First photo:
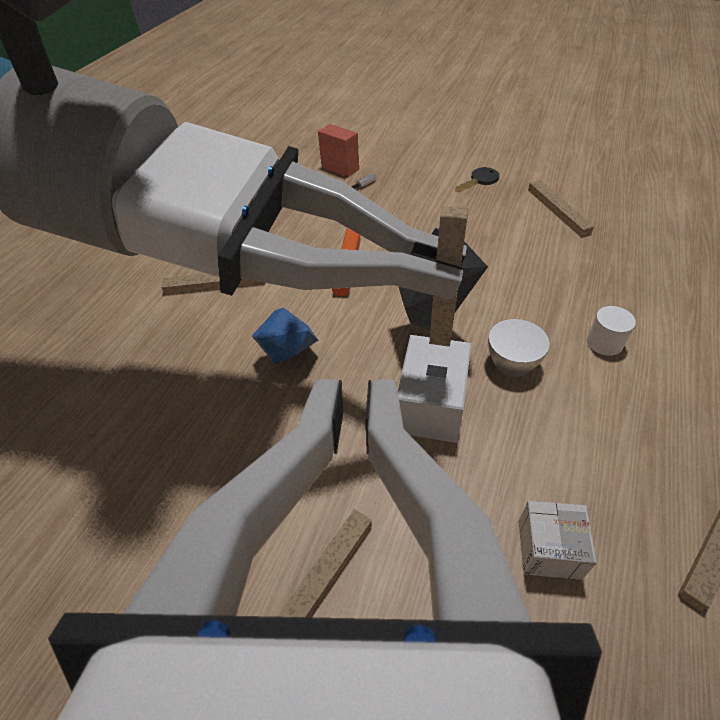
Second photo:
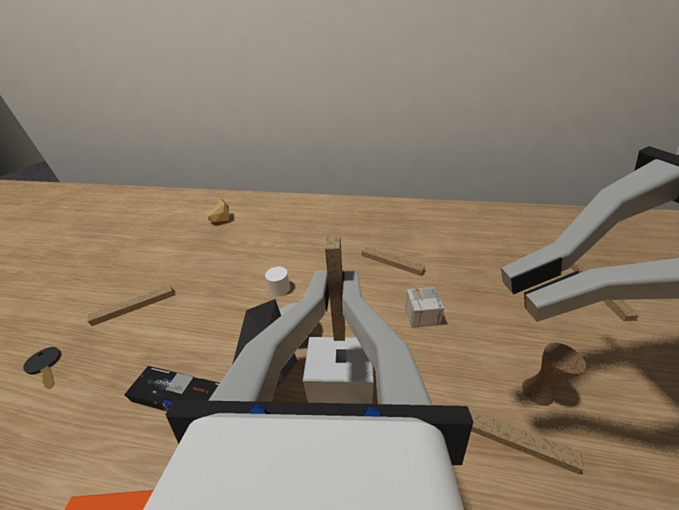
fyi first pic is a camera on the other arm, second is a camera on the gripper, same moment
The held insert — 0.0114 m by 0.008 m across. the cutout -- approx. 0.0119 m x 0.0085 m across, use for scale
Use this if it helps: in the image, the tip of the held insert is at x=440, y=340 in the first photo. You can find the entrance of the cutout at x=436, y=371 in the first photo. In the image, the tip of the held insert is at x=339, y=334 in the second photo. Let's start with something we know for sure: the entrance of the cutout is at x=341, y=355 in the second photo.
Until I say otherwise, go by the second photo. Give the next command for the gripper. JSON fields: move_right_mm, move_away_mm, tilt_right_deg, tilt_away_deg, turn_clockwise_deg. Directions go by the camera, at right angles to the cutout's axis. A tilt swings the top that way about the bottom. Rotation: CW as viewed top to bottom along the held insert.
{"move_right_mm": 0.0, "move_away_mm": 0.0, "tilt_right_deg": 0, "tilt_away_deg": 0, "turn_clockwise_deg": 0}
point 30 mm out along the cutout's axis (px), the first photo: x=440, y=336
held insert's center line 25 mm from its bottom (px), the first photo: x=443, y=307
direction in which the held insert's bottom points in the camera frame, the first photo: [0.04, 0.65, 0.76]
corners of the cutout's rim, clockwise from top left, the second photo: x=336, y=349, x=346, y=349, x=346, y=362, x=335, y=362
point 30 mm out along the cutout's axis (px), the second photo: x=339, y=332
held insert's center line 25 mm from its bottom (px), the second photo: x=338, y=311
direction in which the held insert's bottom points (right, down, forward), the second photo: [0.04, 0.78, 0.62]
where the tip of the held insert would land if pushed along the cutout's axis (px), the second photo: x=341, y=355
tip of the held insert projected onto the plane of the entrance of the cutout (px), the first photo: x=436, y=371
